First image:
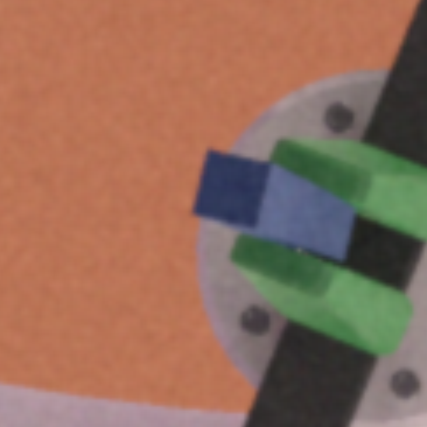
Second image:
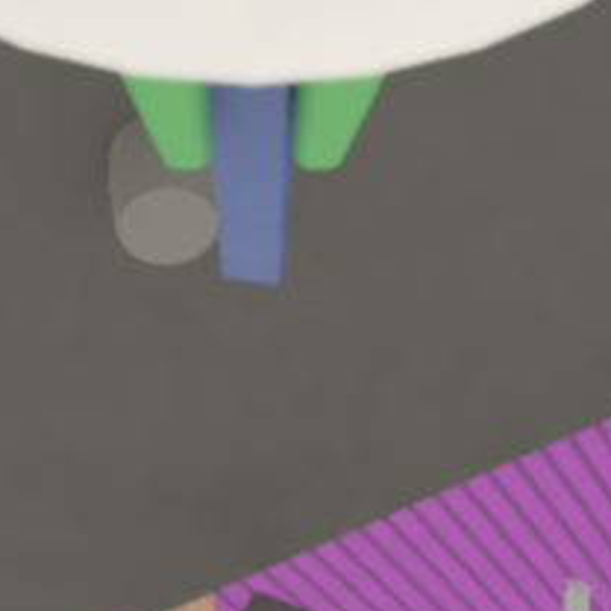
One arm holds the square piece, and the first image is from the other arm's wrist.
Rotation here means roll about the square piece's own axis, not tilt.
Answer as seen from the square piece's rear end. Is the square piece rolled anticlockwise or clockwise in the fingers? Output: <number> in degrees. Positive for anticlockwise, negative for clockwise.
-8.9
